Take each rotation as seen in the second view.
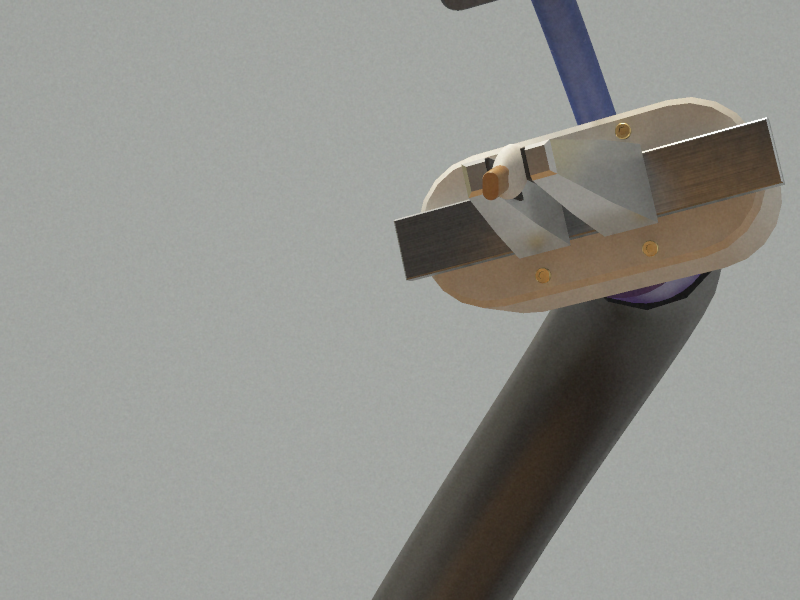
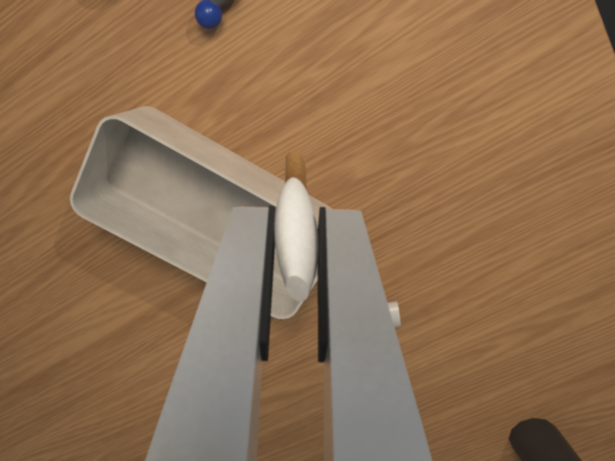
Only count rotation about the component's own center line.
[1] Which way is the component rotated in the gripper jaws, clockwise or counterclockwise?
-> counterclockwise
